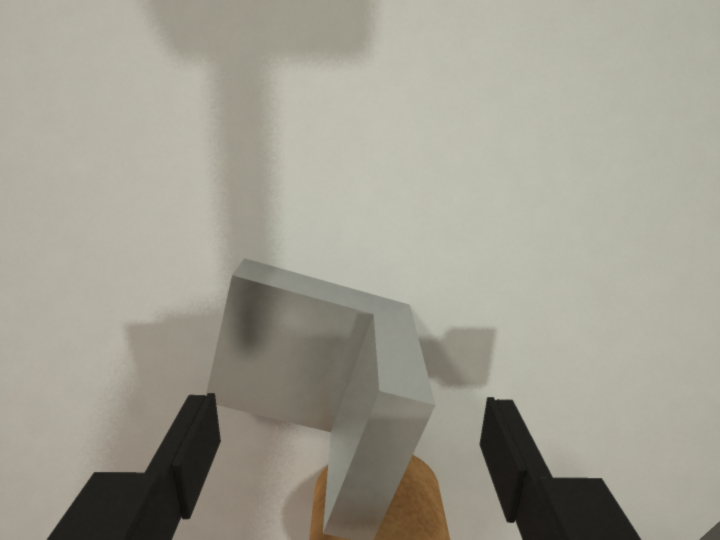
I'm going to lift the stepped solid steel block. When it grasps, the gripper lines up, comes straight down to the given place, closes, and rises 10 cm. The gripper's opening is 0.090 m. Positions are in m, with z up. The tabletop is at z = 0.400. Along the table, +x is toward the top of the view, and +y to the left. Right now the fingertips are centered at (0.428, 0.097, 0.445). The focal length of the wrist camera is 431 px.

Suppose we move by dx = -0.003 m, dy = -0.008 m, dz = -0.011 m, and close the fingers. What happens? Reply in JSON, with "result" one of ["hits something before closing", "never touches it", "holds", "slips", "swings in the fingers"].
{"result": "holds"}

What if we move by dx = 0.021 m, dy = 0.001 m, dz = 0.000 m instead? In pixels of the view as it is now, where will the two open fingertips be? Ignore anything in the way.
(208, 364) and (487, 368)

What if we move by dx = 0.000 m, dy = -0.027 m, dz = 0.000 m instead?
(296, 416) and (560, 420)

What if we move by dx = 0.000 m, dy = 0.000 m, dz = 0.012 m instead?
(206, 443) and (493, 447)

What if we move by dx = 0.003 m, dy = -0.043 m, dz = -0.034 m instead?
(347, 353) and (565, 356)
